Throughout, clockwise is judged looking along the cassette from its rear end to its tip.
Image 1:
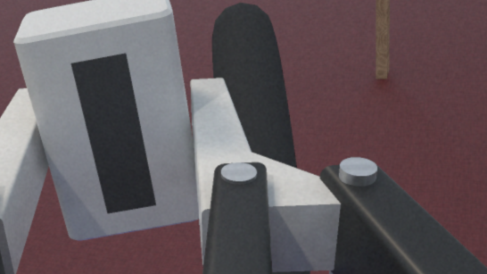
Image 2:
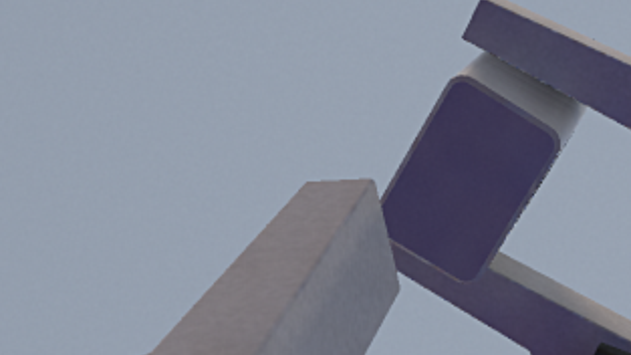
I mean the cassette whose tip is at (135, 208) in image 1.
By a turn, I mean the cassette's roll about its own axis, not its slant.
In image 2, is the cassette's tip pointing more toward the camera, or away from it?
toward

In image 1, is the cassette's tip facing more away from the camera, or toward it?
away

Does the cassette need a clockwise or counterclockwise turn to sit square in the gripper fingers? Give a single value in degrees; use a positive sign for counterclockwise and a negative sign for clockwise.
-4.4
